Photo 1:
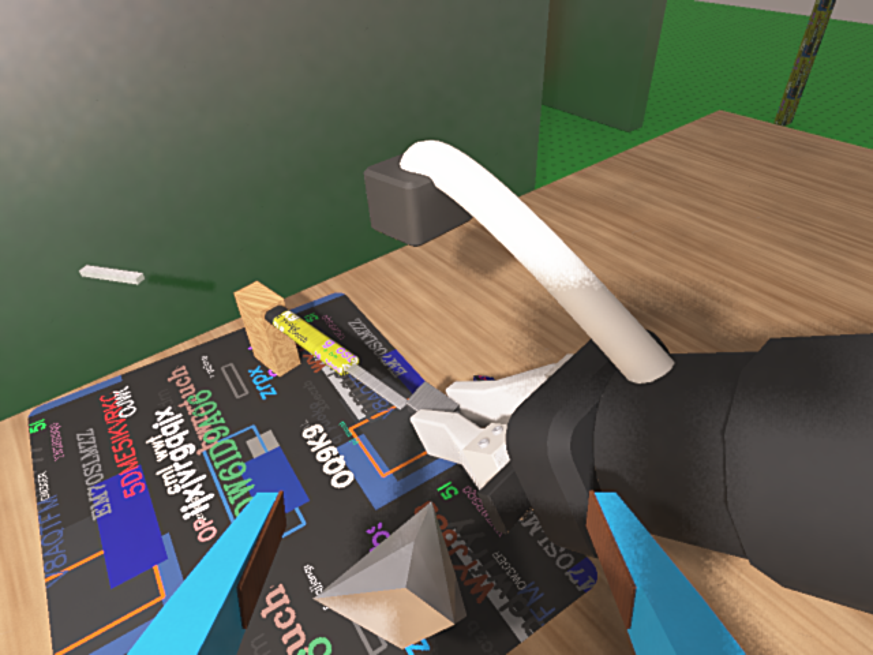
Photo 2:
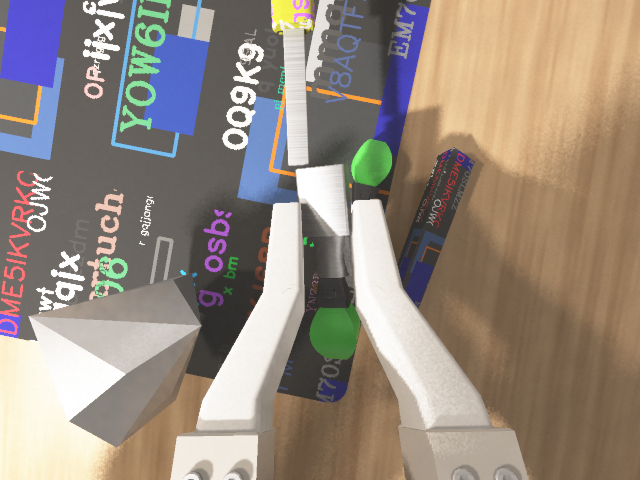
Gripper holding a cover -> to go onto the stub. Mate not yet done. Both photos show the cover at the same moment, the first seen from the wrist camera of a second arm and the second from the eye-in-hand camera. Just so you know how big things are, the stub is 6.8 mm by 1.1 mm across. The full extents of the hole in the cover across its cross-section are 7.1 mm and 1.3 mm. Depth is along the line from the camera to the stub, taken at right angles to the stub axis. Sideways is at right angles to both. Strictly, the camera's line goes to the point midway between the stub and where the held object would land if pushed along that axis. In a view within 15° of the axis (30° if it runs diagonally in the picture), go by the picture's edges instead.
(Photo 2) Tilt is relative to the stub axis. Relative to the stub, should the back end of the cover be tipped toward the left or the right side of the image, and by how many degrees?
Toward the left side, 3.4 degrees
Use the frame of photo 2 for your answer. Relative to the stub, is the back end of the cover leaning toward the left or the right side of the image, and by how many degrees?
Toward the right side, 3.4 degrees
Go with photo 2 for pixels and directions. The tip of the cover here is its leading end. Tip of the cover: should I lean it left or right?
Right.
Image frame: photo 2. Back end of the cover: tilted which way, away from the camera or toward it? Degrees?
Away from the camera, 7.8°
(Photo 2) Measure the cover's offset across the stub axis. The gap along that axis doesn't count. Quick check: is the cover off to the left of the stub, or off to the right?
It's off to the right.
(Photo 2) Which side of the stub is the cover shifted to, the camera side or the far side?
The camera side, 2 mm.
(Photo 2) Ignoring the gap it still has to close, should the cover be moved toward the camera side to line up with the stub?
No
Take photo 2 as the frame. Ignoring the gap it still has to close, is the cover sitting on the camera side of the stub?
Yes
